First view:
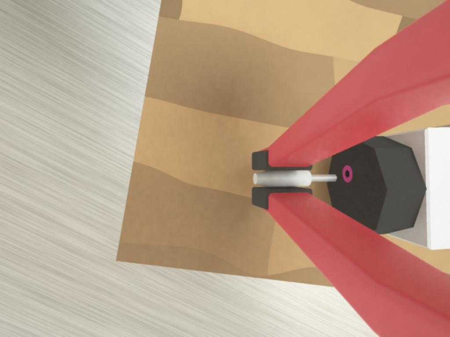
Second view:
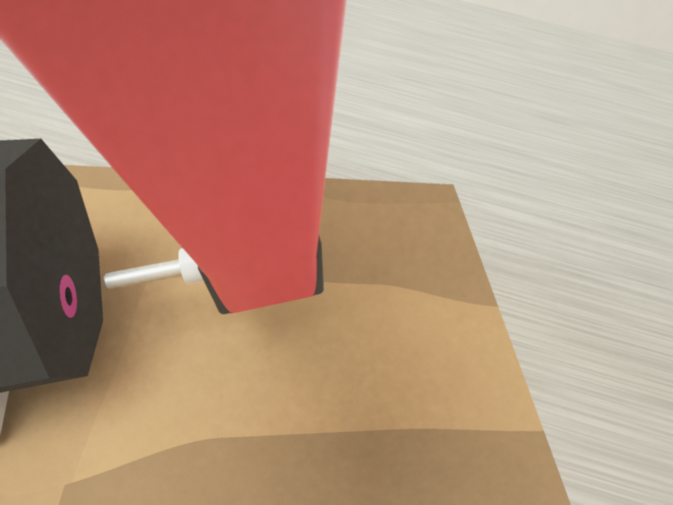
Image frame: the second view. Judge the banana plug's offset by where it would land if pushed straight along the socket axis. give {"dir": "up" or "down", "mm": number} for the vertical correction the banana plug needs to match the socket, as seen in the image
{"dir": "down", "mm": 2}
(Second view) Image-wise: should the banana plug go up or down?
Down
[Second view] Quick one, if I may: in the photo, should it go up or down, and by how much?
Down, 2 mm
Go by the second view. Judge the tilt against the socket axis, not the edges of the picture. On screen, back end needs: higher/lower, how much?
Lower, 3°
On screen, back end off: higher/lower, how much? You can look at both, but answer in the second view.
Higher, 3°
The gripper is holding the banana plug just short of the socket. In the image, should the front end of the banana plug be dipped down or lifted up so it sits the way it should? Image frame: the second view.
up
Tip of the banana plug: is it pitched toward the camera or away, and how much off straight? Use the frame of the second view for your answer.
Away, 7°
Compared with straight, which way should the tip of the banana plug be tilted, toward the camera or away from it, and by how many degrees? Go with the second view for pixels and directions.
Toward the camera, 7°
